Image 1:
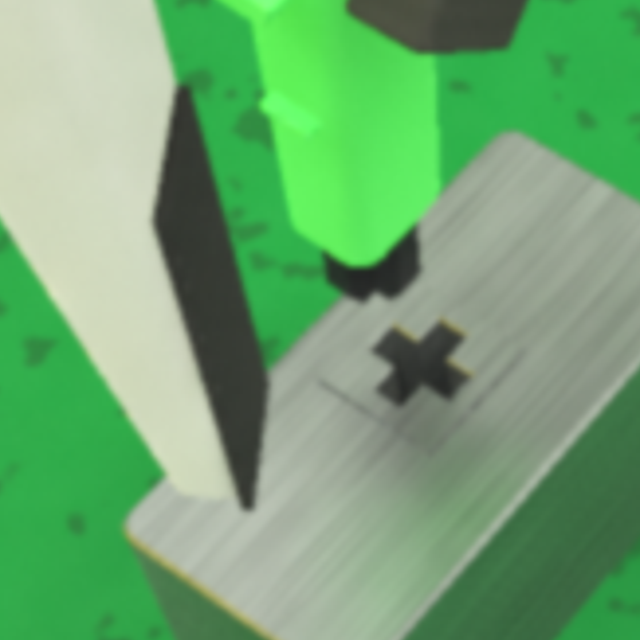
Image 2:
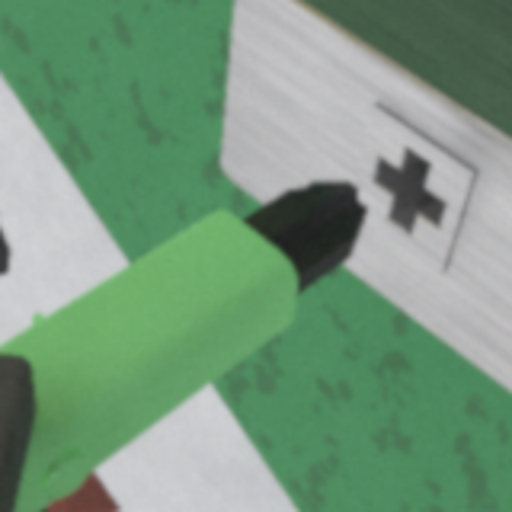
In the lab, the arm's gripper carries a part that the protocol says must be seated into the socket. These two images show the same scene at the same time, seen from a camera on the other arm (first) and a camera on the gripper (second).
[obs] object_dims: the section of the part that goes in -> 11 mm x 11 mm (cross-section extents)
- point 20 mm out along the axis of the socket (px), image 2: (304, 257)
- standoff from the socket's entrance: 12.1 mm
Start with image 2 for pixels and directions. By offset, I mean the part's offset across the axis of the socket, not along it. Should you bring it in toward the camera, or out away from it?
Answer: Out away from it
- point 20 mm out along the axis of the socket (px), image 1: (400, 262)
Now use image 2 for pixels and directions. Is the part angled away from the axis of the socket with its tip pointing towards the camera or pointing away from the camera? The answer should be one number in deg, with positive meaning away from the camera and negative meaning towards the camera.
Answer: -5
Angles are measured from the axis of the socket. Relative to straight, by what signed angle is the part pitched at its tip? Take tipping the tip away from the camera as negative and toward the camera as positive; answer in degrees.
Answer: +5°
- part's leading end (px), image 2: (352, 200)
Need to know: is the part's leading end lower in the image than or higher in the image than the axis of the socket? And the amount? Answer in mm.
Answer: higher, 2.8 mm
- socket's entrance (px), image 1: (420, 361)
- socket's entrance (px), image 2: (408, 192)
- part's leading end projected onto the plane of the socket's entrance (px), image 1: (388, 342)
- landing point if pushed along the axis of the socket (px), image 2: (414, 163)
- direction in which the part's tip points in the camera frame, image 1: [-0.06, 0.48, 0.88]
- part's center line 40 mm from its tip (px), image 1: (350, 69)
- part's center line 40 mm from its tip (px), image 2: (102, 371)
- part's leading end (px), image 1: (375, 284)
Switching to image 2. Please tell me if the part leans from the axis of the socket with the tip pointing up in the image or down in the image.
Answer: up
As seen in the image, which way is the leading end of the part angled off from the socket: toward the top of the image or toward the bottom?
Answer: top
